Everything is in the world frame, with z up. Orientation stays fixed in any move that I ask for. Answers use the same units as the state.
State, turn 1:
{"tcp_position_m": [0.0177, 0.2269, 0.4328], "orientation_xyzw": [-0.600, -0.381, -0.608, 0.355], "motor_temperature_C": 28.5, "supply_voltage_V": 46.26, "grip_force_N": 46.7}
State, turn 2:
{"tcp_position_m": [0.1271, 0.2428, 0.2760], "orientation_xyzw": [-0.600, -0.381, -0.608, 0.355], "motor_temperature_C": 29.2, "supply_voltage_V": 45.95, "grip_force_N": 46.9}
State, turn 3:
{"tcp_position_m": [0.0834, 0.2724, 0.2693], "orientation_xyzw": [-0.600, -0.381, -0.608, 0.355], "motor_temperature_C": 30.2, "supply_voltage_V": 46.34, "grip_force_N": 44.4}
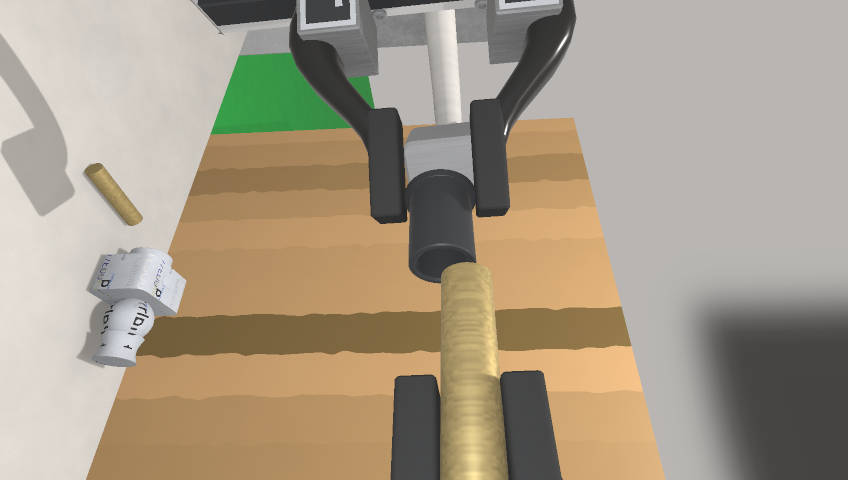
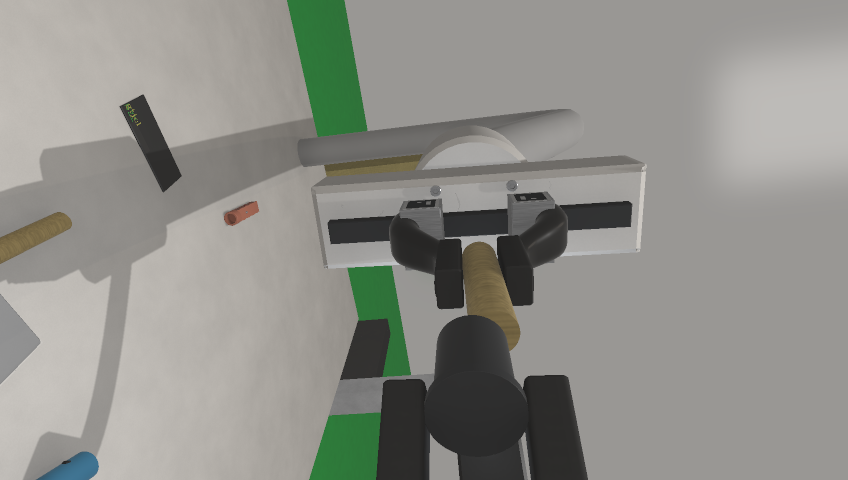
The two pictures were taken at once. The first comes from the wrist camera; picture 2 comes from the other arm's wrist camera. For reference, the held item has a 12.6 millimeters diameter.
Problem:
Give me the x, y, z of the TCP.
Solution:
[0.0834, 0.2724, 0.2693]
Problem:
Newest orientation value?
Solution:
[-0.600, -0.381, -0.608, 0.355]
